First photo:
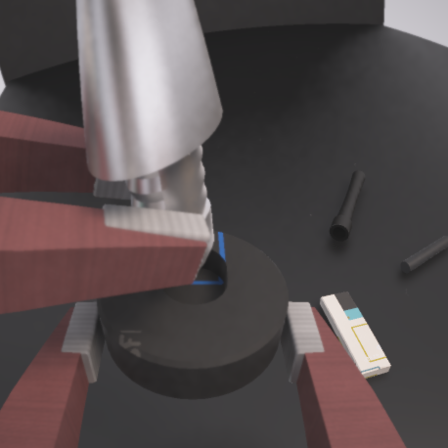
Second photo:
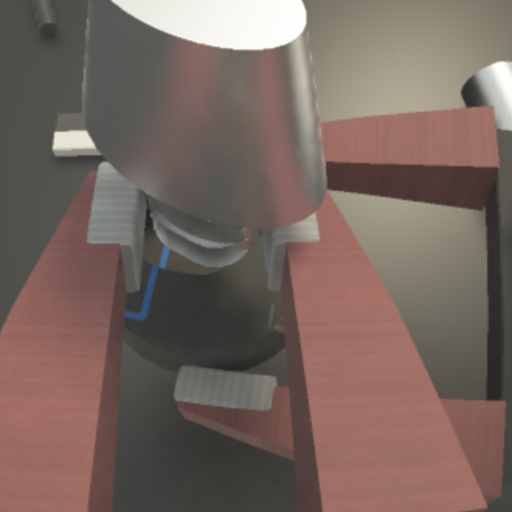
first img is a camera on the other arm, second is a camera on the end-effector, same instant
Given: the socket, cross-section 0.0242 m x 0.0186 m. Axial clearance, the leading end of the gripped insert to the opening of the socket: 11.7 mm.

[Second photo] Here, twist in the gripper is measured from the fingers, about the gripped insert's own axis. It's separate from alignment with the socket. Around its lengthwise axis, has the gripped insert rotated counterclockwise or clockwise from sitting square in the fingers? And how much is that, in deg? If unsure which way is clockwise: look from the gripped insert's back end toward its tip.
31° clockwise

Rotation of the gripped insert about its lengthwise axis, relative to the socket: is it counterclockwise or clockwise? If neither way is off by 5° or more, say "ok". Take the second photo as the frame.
clockwise

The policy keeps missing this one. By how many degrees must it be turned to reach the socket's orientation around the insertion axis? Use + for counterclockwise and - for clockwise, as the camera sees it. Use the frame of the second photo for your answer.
19°

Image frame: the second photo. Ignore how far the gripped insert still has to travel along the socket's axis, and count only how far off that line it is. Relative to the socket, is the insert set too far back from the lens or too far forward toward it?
Too far forward toward the lens, 4.5 mm.

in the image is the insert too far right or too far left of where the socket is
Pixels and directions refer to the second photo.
too far right

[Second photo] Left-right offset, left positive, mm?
-3.4 mm

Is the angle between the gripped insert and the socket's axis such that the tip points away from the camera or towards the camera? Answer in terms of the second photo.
away

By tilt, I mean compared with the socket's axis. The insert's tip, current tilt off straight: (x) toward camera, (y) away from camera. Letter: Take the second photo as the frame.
y

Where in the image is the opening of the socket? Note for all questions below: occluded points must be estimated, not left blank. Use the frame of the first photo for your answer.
(194, 273)

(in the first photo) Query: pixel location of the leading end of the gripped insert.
(180, 251)

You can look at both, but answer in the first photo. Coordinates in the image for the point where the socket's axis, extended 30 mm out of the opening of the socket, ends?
(194, 181)

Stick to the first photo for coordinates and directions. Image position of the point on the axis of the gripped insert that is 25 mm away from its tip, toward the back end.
(165, 166)

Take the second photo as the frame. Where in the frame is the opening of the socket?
(187, 234)

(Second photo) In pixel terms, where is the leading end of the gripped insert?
(203, 226)

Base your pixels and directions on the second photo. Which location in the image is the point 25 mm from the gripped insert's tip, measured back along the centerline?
(201, 169)

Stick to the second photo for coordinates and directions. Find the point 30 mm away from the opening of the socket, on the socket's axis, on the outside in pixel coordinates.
(183, 157)

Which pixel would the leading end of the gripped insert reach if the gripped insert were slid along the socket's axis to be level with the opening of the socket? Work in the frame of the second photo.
(203, 252)

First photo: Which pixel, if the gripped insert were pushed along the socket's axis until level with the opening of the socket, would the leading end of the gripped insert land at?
(181, 284)
